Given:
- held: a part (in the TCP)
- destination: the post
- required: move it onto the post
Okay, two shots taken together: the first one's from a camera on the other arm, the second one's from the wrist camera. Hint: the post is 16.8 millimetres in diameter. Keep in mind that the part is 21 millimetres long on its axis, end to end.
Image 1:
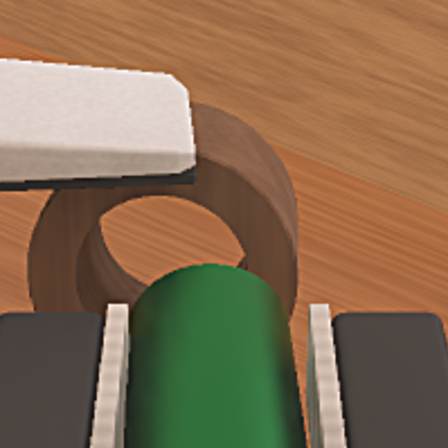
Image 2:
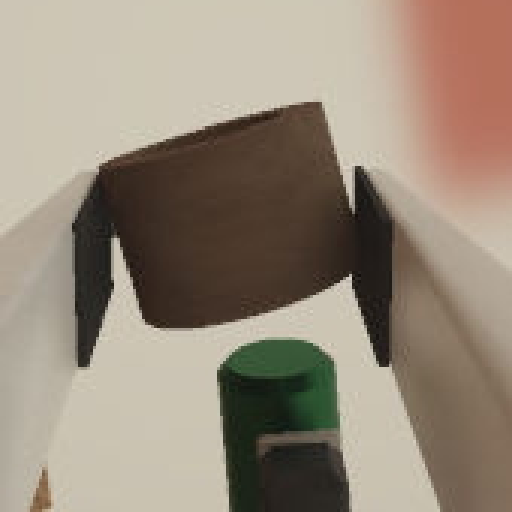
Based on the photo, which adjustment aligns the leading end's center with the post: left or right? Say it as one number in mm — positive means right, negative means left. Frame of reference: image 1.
4.8
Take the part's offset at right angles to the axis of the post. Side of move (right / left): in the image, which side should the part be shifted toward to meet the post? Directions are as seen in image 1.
Right
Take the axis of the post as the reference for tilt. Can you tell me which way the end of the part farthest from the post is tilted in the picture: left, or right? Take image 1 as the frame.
Right
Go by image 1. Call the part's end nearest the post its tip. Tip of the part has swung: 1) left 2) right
1
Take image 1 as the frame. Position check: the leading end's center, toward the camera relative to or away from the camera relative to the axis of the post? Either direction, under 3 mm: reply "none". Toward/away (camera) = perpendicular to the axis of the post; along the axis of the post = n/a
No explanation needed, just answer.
none
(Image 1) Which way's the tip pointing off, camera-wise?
Toward the camera.
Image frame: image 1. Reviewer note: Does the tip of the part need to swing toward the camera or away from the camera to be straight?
The tip needs to swing 11° away from the camera.
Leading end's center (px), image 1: (161,278)
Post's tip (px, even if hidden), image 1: (207,323)
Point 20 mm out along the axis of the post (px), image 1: (202,228)
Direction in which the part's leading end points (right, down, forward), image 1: [-0.05, 0.37, -0.93]
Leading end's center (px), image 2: (253,285)
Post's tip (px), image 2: (275,357)
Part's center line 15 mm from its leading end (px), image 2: (222,177)
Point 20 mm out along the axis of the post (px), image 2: (263,219)
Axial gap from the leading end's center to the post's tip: 12.4 mm
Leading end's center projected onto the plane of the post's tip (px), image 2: (261,373)
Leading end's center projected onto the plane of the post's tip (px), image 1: (162,341)
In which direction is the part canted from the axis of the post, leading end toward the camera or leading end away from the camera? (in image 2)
Toward
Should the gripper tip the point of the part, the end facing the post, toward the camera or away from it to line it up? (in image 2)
Away from it
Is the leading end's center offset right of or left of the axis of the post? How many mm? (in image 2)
2.1 mm left
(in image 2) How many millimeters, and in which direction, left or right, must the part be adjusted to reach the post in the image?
2.1 mm, right
